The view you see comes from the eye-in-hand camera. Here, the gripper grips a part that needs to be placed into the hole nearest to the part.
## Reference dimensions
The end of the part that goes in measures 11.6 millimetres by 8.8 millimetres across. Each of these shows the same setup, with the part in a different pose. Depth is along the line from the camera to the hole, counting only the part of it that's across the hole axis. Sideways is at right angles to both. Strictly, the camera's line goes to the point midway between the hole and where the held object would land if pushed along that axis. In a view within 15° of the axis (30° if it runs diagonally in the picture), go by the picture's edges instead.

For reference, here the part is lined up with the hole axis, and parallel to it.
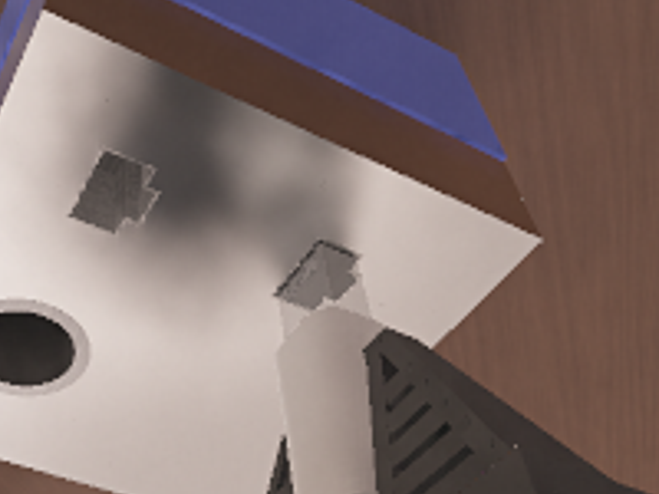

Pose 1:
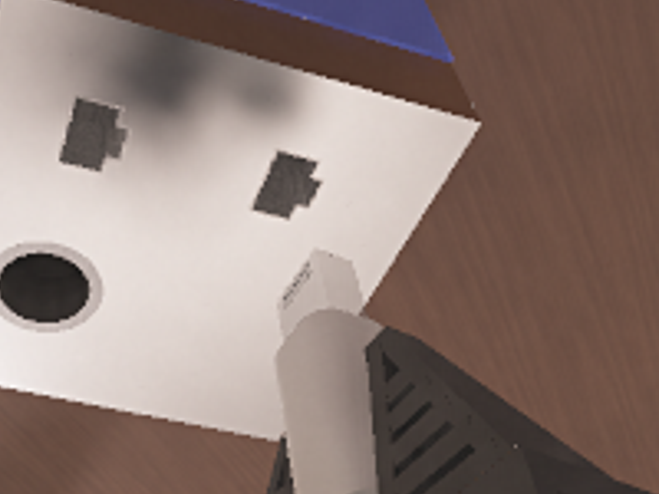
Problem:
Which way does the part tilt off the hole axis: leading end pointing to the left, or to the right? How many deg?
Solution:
1 degree left

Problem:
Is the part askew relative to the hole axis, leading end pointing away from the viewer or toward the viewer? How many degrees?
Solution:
1 degree away

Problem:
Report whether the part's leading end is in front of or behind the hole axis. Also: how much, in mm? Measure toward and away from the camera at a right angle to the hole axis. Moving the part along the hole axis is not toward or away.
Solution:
0.6 mm behind

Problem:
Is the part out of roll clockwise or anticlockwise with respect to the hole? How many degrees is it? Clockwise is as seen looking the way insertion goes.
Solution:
7 degrees clockwise
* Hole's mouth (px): (283, 186)
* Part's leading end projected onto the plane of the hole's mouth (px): (293, 186)
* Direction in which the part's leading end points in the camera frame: [-0.01, -0.70, 0.71]

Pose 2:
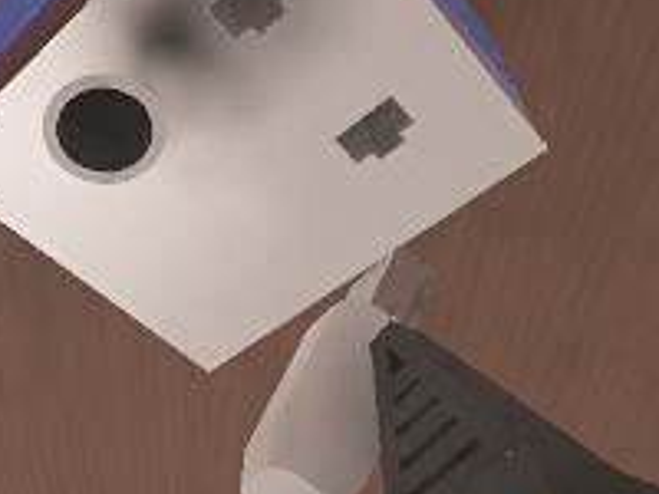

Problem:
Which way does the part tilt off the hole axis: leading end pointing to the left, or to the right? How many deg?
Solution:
25 degrees right

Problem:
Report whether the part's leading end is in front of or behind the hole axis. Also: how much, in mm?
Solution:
2.6 mm in front

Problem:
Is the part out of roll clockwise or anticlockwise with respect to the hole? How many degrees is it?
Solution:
19 degrees anticlockwise
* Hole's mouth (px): (373, 130)
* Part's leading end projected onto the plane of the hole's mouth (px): (348, 127)
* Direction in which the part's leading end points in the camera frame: [0.45, -0.67, 0.59]

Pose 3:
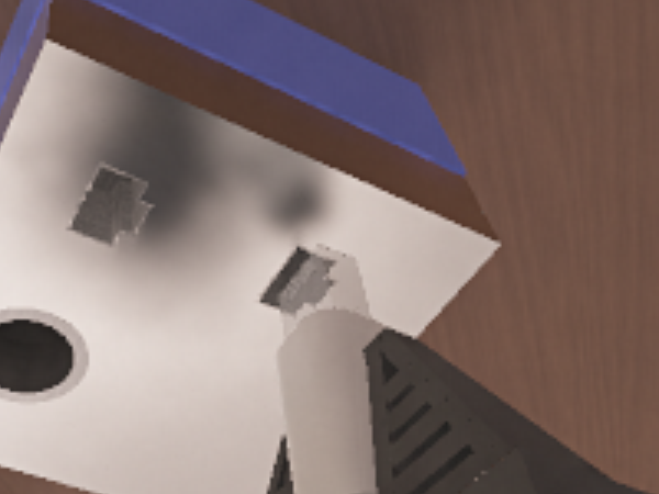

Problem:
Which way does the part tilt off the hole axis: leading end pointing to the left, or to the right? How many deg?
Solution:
2 degrees right

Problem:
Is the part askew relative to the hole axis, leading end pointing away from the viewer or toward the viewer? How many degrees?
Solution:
2 degrees toward

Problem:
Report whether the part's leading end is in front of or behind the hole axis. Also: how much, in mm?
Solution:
7.5 mm in front

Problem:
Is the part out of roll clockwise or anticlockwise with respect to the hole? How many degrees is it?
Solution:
1 degree anticlockwise
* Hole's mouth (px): (296, 282)
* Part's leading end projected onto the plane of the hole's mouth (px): (306, 241)
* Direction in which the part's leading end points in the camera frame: [0.00, -0.72, 0.69]

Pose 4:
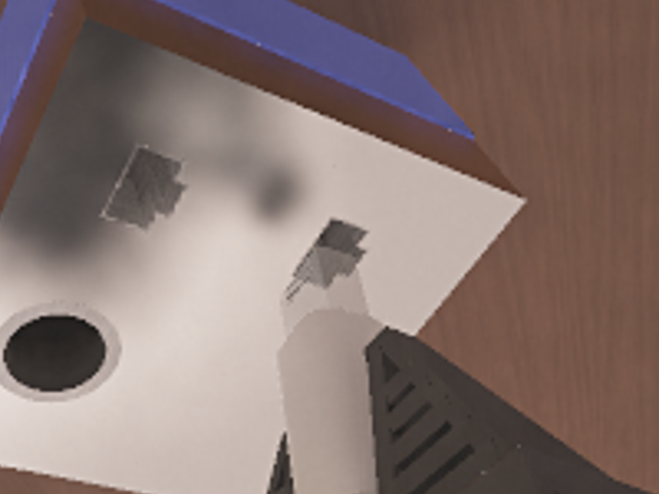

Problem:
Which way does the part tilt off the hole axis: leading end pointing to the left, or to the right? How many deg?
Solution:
9 degrees right

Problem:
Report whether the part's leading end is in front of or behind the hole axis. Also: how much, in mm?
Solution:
6.5 mm in front

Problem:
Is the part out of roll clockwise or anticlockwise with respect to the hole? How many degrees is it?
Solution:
6 degrees anticlockwise
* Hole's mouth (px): (329, 253)
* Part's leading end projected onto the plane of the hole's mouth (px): (296, 236)
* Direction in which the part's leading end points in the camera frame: [0.00, -0.72, 0.69]

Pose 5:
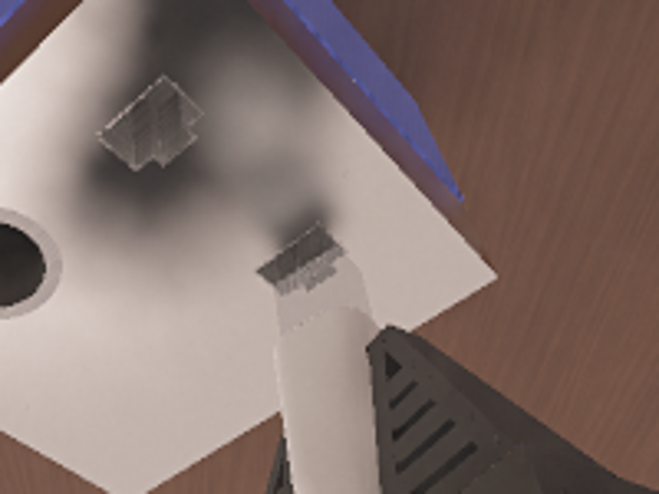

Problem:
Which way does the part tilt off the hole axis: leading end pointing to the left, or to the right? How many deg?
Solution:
2 degrees right

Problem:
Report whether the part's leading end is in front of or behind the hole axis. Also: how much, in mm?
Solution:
1.0 mm in front

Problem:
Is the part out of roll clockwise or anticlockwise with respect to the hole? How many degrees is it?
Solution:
1 degree clockwise
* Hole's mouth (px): (300, 261)
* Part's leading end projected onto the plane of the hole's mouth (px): (309, 253)
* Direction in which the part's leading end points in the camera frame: [0.00, -0.72, 0.69]
